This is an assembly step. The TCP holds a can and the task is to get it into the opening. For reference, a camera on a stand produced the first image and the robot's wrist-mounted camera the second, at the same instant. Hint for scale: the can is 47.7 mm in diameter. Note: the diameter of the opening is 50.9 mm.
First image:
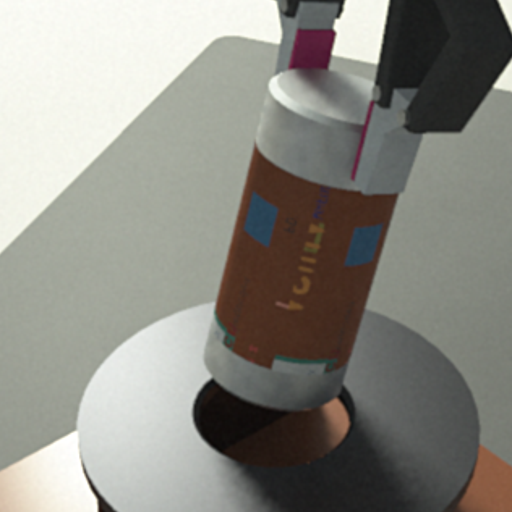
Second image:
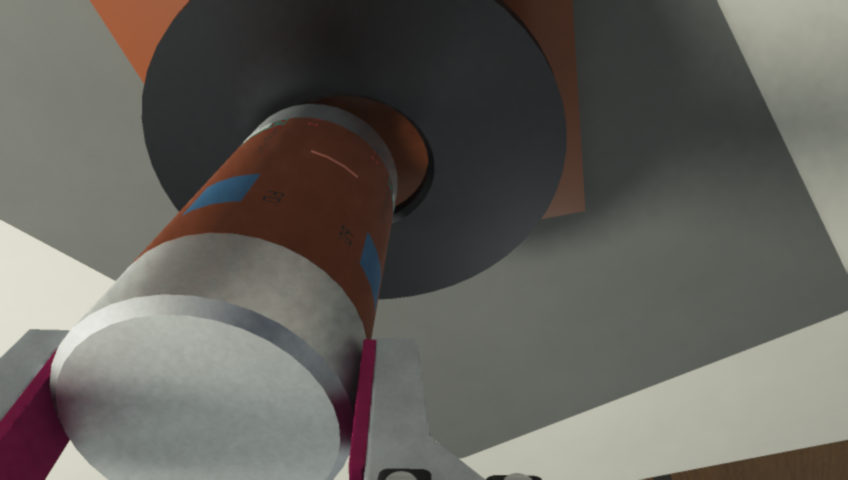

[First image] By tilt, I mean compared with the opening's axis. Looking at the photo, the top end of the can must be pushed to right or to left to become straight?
left
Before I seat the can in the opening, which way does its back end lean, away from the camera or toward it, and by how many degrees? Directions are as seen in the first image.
Away from the camera, by 9 degrees.
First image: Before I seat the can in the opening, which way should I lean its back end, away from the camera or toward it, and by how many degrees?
Toward the camera, by 9 degrees.
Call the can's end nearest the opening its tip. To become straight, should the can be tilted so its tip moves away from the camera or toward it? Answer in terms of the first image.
It should be tilted so its tip moves away from the camera.
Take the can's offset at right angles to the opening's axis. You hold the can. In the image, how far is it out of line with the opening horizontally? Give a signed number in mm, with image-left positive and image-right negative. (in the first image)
+1 mm
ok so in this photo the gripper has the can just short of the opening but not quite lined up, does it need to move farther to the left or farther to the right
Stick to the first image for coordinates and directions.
farther to the right
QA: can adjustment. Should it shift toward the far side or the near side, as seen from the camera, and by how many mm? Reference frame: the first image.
Near side, 9 mm
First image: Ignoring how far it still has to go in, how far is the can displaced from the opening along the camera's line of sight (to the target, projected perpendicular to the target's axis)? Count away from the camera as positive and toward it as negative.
+9 mm
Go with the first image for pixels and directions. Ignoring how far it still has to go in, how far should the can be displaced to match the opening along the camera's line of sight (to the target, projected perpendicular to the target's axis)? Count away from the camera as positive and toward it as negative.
-9 mm
